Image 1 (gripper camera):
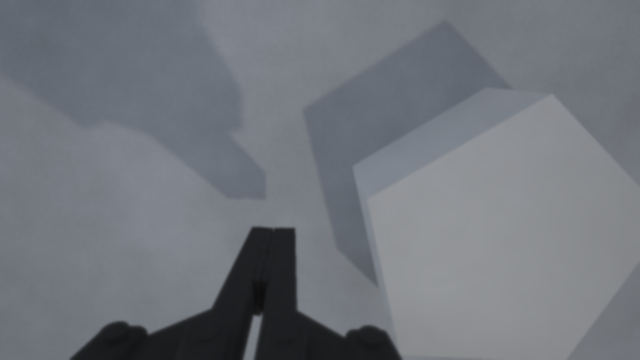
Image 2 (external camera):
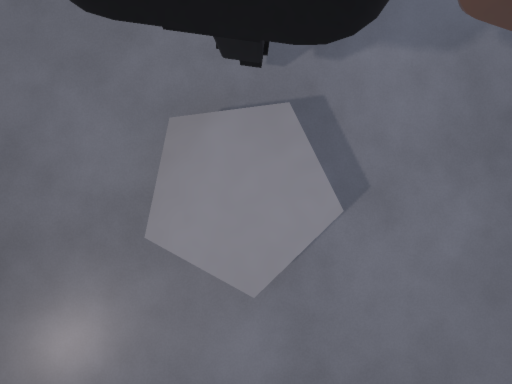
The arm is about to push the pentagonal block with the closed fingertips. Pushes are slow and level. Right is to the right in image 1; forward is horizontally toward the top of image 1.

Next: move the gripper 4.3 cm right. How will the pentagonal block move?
It slides along with almost no turn.

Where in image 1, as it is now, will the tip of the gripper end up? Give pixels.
(408, 240)

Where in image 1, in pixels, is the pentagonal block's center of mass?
(481, 229)
